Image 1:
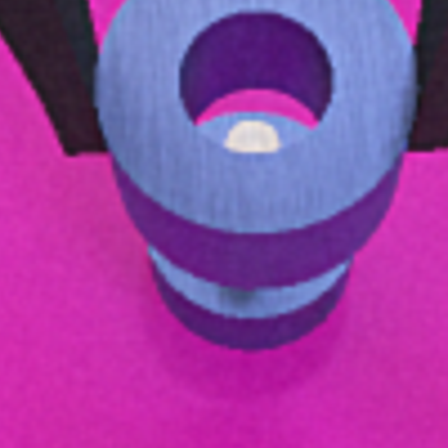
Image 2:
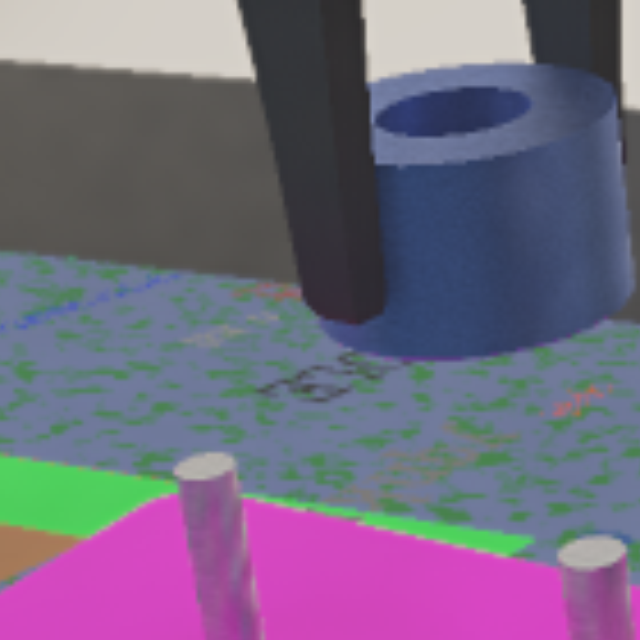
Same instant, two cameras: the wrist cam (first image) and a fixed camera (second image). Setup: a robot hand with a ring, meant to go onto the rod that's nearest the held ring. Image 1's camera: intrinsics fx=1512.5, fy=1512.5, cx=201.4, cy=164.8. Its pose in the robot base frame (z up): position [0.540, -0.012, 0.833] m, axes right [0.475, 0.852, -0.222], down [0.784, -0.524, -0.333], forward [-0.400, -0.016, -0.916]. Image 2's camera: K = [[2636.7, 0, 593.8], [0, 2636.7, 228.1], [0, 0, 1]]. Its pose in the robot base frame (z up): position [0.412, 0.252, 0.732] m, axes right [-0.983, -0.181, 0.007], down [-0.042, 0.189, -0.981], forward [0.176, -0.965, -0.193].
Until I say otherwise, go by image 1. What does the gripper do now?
Move the ring 11.8 mm farther from the camera. Then guide it straight on.
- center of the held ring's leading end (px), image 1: (256, 152)
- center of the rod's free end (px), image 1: (252, 144)
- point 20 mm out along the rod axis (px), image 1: (253, 83)
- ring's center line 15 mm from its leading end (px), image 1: (256, 101)
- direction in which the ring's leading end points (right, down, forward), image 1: [0.04, 0.36, 0.93]
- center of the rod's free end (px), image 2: (591, 552)
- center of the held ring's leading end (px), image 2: (476, 298)
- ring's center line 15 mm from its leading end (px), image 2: (459, 162)
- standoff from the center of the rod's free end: 26.9 mm
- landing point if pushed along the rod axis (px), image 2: (506, 529)
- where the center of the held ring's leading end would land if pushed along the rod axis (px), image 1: (255, 227)
